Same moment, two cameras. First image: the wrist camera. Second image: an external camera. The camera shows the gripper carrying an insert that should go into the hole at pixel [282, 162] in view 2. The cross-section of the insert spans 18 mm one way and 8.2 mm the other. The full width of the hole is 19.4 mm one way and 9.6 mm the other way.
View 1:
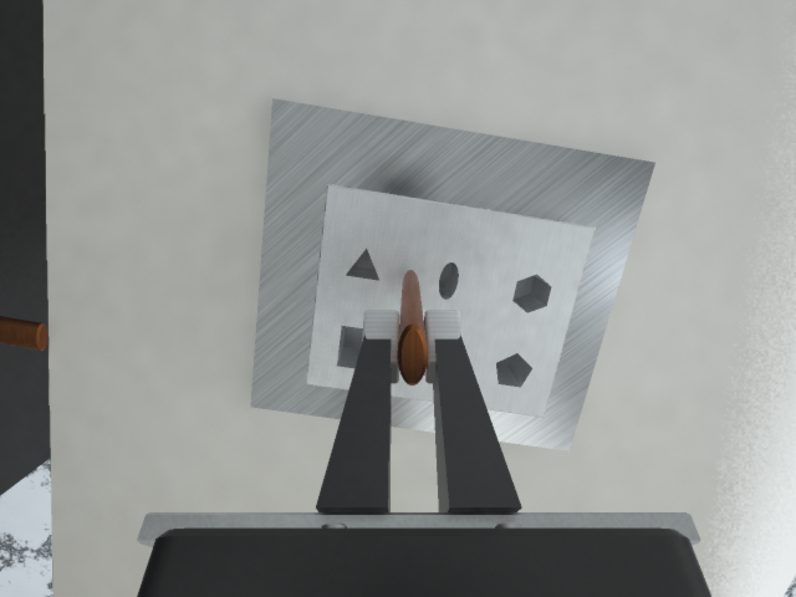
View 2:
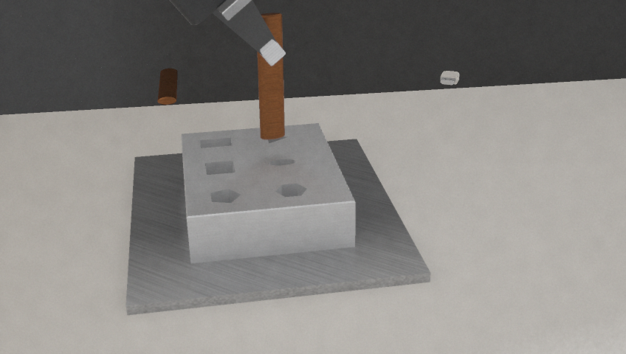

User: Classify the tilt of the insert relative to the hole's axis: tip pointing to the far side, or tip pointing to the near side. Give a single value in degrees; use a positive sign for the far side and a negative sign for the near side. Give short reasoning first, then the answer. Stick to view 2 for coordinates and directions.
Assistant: Tip at (272, 137)
50 mm back along its center line: (270, 70)
If it were straight, that would be at (270, 70)
The difference has a component of 0.7 px to the far side
At about 0.47 px/mm, that's 0.7 / 0.47 = 1.5 mm
Its rear end leans asin(1.5 / 50) = 2° that way, so its tip points to the near side
Final answer: -2
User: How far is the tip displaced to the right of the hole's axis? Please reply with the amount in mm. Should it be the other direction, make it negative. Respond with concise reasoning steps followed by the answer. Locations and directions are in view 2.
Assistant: Tip at (272, 137), hole at (282, 162)
Gap along the axis ≈ 10.9 mm
Pushed straight in, it lands at (273, 151)
Its miss has a component of 8.6 px left
Scale that way ≈ 1.41 px/mm
Offset = 8.6 / 1.41 = 6.1 mm
Final answer: -6.1
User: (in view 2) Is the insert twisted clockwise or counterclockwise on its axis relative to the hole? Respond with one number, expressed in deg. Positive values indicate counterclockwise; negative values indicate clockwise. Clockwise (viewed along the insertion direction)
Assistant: 9
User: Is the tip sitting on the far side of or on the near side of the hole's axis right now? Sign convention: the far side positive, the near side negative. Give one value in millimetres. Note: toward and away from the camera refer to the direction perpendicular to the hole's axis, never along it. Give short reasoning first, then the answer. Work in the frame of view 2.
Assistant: View 2: tip at (272, 137), hole at (282, 162)
View 1: tip at (410, 287), hole at (448, 281)
Let g be the gap along the axis, d the offset away from view 2's camera, and s the offset to the right in view 2
s ≈ -6.1 mm
In view 2 it looks 17.8 mm out along the axis: 0.91 g + 0.42 d = 17.8
In view 1 it looks -6.2 mm out along the axis: 0.24 g - 0.7 d - 0.67 s = -6.2
Solving: g = 11.0 mm, d = 18.5 mm
Final answer: 18.5
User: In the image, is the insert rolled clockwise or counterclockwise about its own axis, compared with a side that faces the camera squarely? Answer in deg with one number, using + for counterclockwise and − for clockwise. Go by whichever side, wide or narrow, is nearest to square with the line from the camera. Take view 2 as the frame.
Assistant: 15
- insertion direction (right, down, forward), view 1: [0.00, -0.25, 0.97]
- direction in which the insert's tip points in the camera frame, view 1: [0.02, -0.24, 0.97]
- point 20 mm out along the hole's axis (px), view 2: (281, 136)
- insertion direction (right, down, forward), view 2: [0.01, 0.90, 0.44]
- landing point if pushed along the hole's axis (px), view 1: (410, 282)
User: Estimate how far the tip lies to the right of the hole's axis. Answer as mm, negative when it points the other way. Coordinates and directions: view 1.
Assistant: -19.5
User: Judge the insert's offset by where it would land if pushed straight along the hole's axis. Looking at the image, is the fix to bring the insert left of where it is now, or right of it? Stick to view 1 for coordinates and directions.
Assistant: The fix is to bring it right.
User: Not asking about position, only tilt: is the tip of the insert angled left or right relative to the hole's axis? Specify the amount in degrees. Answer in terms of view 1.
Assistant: 1° right
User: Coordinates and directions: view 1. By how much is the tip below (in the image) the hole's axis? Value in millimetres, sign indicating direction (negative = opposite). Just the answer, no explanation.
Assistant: 0.9
